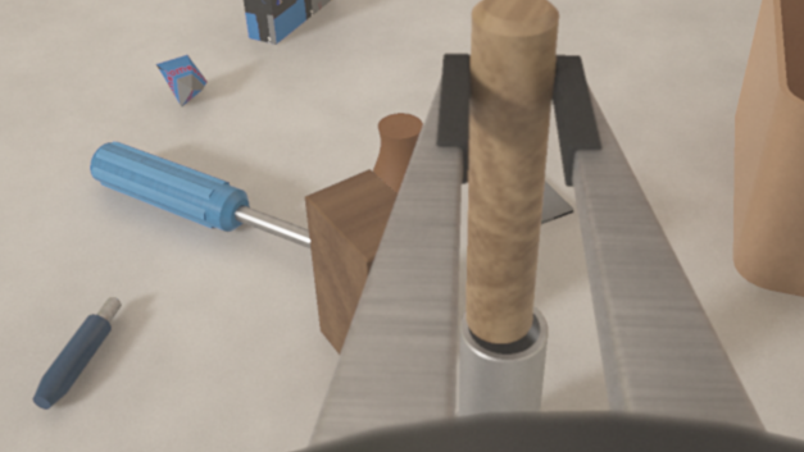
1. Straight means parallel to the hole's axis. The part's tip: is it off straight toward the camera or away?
Away, by 3°.

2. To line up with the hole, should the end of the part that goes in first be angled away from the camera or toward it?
toward

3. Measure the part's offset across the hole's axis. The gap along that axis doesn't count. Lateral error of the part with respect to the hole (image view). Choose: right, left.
Left

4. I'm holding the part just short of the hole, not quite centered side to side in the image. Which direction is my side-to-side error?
Leftward.

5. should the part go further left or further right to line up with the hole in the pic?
further right

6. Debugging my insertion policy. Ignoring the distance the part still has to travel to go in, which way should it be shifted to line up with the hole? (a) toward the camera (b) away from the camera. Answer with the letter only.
b

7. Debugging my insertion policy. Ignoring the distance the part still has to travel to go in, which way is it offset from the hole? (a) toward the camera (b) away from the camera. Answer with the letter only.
a

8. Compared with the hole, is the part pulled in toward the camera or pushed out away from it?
Pulled in
